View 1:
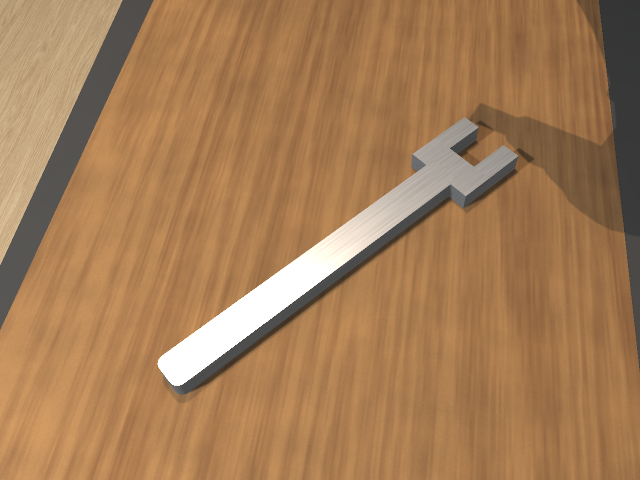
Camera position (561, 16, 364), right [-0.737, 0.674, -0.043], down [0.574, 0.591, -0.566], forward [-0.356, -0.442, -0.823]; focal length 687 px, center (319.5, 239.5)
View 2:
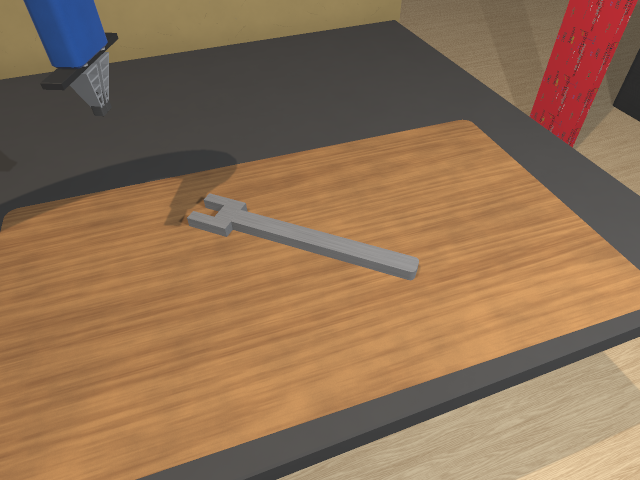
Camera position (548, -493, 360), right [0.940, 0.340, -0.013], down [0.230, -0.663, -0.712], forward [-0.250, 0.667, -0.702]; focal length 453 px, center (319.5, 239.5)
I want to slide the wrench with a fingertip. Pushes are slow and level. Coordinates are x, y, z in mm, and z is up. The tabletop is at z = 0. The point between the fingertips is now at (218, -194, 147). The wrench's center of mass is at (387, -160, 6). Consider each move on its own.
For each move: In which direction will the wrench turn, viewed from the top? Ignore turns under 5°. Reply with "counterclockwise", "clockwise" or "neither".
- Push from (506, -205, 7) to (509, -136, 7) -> counterclockwise
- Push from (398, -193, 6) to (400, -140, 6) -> counterclockwise
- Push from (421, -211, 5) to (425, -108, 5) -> counterclockwise
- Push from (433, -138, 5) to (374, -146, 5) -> neither
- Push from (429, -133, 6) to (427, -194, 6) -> clockwise
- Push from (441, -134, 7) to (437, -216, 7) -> clockwise
